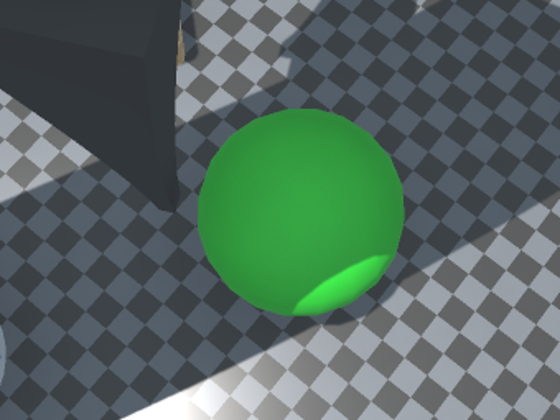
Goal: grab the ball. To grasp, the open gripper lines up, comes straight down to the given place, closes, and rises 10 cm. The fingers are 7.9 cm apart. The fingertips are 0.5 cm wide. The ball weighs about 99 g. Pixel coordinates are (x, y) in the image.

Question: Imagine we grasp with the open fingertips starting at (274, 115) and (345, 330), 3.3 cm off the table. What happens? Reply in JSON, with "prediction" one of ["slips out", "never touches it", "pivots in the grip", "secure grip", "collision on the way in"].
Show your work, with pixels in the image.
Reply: Way in: clear.
The fingers overlap it by 3.5 cm from their tips.
Width at the pads: 6.7 cm
Once gripped, the pads press on it head-on.
Weight: about 99 g
Center of mass: (299, 214), 0.3 cm horizontally from the middle of where it's gripped
The pads can hold that.
Answer: {"prediction": "secure grip"}
